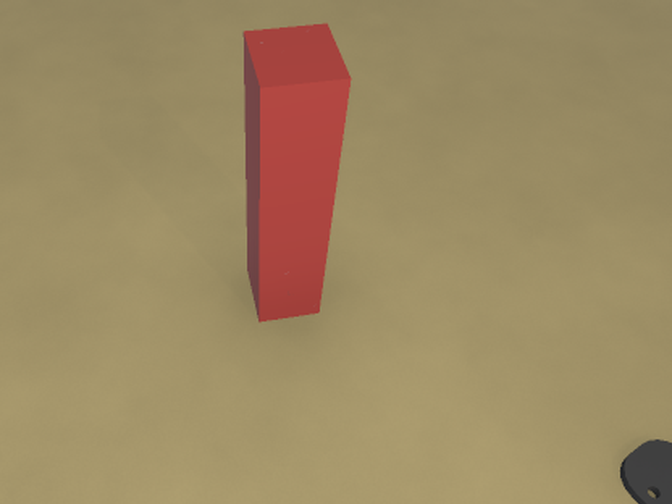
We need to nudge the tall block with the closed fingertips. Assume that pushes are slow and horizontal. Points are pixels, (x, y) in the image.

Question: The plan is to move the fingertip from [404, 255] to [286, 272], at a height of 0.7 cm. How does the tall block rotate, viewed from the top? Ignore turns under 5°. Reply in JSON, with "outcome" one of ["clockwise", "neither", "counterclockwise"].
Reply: {"outcome": "counterclockwise"}
